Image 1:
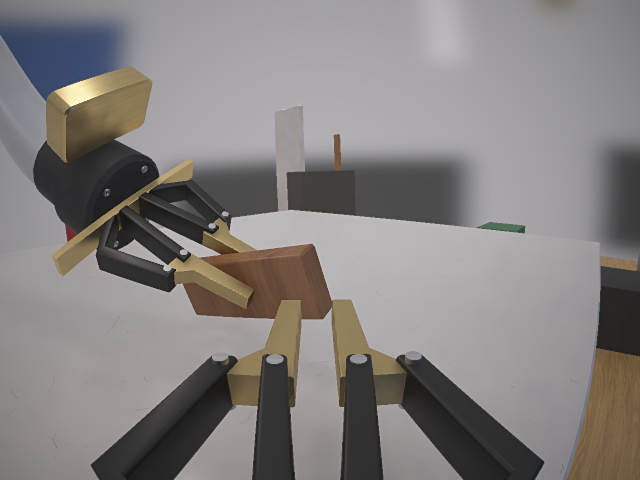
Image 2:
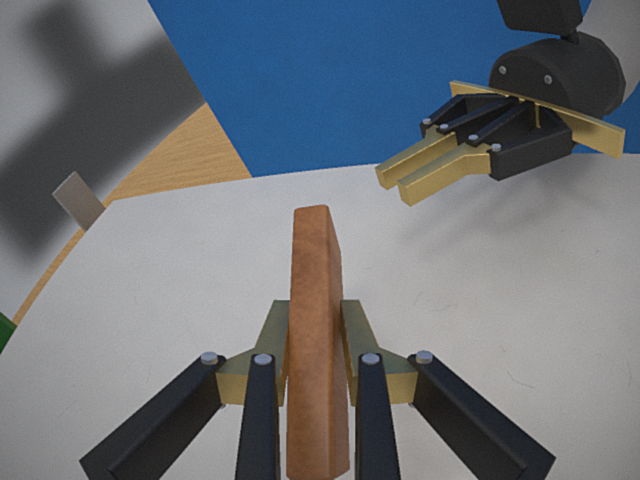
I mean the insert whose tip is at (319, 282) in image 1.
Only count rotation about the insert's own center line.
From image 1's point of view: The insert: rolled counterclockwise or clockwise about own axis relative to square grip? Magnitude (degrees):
12° clockwise
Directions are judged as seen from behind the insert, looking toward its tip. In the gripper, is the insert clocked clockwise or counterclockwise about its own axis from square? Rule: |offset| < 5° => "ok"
Counterclockwise
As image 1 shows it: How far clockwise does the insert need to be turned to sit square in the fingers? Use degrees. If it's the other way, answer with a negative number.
-12
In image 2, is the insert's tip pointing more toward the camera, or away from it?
Away
